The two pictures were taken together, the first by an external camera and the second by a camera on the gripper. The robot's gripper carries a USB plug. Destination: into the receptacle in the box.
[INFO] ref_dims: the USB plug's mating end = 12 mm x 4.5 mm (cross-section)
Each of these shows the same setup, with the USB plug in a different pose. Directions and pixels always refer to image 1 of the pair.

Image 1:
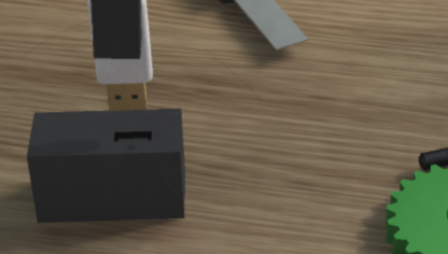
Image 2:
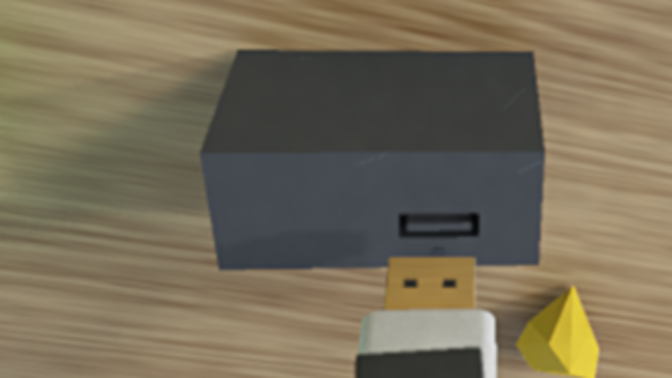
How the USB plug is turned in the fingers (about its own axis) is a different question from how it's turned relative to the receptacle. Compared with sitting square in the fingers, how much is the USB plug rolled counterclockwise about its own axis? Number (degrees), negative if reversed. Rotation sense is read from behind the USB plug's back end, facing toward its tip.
0.0
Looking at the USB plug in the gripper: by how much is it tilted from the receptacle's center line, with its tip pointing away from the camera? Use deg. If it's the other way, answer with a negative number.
-0.4
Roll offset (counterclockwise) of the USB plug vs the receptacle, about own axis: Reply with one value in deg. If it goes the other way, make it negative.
0.0
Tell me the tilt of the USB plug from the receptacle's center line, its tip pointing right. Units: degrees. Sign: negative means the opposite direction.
0.6
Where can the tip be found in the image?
(128, 106)
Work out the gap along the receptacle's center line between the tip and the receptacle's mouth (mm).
11

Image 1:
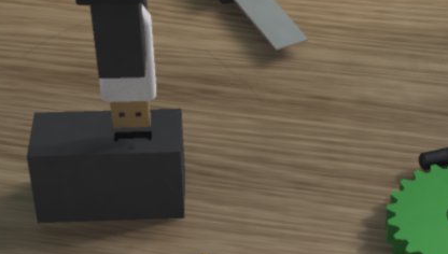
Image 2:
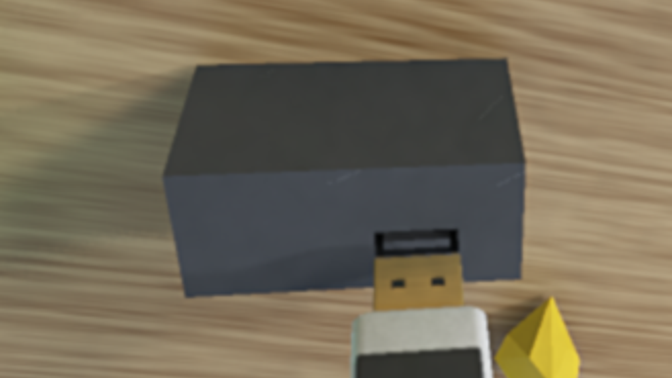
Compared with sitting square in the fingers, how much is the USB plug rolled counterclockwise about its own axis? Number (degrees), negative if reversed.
0.0
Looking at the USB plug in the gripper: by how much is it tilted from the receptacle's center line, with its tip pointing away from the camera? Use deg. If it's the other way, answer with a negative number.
0.0
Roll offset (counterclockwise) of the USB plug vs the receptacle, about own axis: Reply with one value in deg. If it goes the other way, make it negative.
0.0
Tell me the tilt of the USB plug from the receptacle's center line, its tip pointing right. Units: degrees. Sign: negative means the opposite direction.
0.0
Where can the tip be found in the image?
(131, 123)
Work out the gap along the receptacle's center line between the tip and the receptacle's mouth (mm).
5

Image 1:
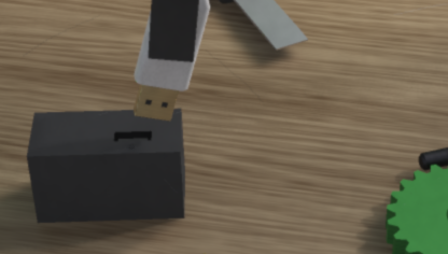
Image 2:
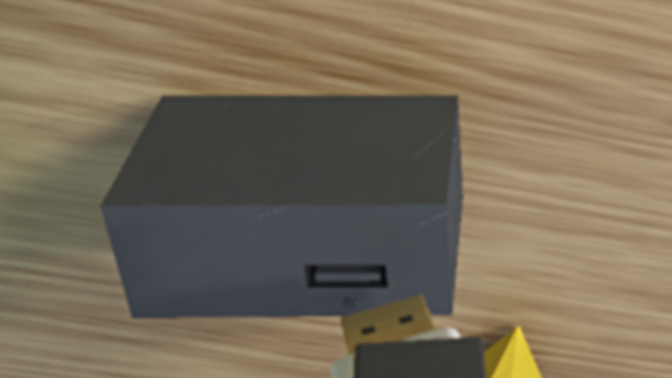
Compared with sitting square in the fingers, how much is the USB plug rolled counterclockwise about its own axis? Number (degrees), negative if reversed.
7.1
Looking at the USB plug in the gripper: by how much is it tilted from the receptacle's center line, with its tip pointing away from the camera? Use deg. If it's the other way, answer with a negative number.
-11.7
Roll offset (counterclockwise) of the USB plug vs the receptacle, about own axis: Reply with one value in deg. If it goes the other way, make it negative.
6.9
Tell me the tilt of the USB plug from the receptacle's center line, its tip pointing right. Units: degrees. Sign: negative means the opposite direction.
-17.4
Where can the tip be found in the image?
(151, 115)
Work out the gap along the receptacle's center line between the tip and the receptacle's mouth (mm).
9

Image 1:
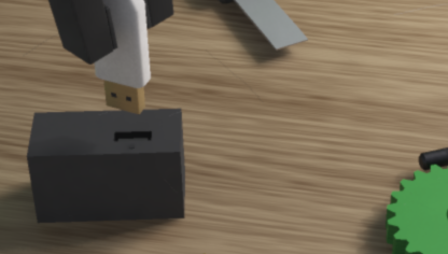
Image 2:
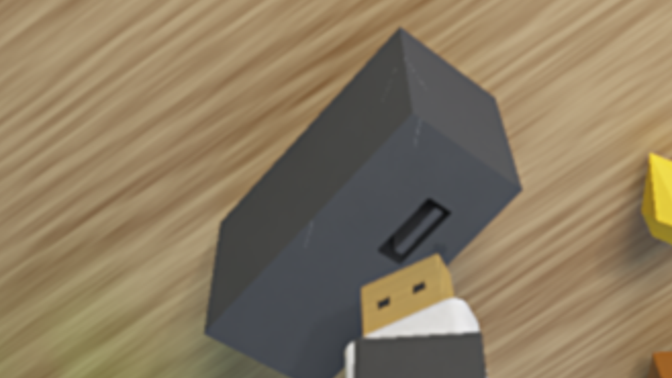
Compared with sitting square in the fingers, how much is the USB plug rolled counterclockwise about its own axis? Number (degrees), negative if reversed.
23.8
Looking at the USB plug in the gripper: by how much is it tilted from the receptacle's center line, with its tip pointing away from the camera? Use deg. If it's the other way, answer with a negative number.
0.0
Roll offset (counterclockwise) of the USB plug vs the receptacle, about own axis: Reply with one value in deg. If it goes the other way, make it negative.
-24.2
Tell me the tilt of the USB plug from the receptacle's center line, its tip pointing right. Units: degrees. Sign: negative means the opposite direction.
0.0
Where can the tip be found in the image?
(125, 106)
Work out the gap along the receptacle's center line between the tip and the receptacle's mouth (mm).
12

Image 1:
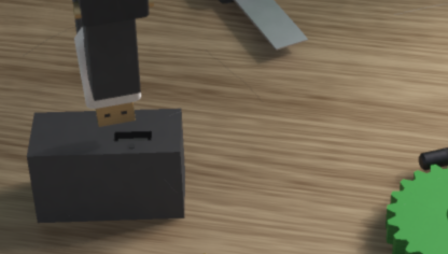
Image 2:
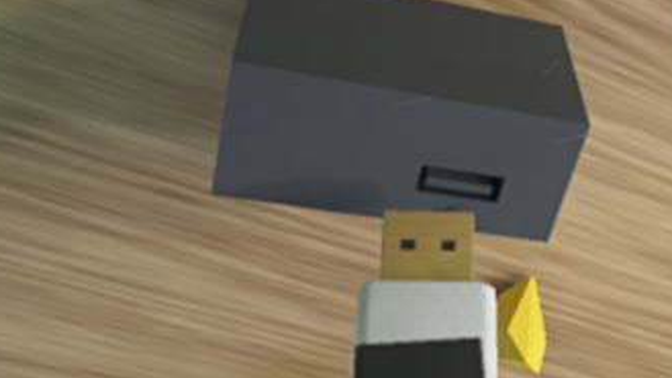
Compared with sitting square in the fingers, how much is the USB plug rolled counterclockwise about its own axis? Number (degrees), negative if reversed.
-3.6
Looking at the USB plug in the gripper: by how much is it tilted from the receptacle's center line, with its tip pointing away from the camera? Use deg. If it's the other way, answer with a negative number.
15.0
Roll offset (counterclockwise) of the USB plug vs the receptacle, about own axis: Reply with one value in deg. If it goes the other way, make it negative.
10.5
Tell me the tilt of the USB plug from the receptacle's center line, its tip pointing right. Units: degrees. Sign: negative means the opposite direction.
1.4
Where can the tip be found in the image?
(116, 118)
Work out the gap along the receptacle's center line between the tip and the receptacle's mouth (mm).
8
